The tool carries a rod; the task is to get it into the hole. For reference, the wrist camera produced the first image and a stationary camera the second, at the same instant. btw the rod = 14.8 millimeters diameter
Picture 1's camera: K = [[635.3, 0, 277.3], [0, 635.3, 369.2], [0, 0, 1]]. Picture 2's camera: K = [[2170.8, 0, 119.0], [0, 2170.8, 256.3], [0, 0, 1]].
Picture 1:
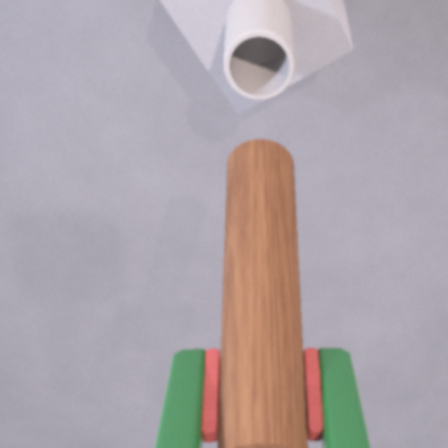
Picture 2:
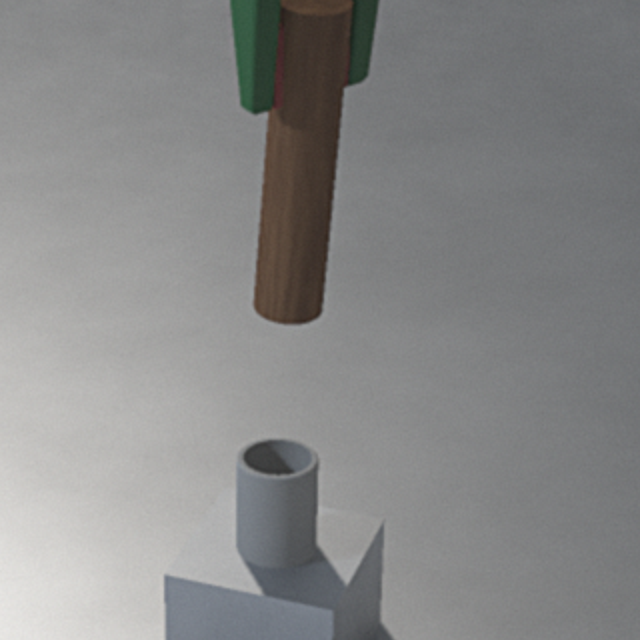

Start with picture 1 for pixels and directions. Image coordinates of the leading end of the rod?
(260, 167)
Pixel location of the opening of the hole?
(259, 67)
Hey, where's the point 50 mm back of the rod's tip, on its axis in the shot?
(262, 359)
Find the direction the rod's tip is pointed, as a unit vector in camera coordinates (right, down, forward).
[-0.02, -0.85, 0.53]
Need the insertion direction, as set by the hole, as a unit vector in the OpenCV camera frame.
[-0.02, -0.79, 0.61]
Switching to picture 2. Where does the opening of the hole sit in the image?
(277, 457)
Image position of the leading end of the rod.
(287, 306)
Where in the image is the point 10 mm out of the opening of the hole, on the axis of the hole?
(278, 417)
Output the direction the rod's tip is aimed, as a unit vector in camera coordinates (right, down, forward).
[-0.04, 0.87, 0.50]
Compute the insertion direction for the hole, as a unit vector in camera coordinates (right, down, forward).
[0.02, 0.90, 0.43]
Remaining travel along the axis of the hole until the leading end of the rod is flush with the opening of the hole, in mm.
38.1 mm
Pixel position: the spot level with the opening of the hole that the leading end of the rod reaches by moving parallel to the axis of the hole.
(285, 462)
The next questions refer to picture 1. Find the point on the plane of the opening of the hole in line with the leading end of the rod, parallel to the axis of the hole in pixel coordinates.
(259, 77)
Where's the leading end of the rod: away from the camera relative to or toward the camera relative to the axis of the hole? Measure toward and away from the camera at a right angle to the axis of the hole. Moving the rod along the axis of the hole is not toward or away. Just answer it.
away
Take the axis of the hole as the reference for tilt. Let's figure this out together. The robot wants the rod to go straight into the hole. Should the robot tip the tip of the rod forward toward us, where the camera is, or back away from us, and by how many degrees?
Back away from us, 5 degrees.
